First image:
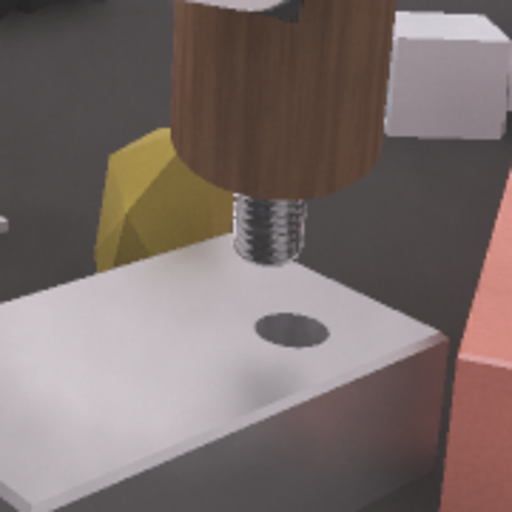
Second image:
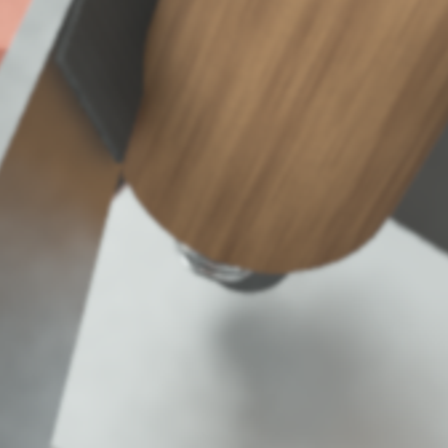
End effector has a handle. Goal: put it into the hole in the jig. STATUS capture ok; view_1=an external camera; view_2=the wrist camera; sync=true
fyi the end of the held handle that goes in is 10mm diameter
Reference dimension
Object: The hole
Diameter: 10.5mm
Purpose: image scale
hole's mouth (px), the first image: (291, 330)
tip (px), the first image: (267, 245)
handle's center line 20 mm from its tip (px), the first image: (276, 129)
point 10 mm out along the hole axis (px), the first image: (297, 263)
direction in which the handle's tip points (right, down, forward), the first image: [-0.03, 0.86, 0.50]
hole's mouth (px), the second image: (251, 253)
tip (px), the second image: (218, 244)
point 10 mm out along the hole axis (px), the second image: (246, 211)
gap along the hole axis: 11 mm
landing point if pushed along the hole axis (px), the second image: (225, 289)
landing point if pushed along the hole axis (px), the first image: (261, 317)

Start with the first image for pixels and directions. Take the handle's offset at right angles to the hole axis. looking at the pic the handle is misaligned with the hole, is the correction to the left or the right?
to the right

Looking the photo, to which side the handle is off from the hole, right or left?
Left

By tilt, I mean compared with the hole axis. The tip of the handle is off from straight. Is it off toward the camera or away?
away

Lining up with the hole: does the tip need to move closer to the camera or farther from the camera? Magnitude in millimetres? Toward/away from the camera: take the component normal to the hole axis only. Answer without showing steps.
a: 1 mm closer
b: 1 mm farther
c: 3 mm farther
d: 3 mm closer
d

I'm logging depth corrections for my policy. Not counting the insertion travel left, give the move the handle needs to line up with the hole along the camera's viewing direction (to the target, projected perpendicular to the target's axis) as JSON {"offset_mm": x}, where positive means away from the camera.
{"offset_mm": -3}

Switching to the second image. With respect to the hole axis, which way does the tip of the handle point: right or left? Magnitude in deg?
17° left

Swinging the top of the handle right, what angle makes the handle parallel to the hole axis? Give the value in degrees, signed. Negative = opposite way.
-17
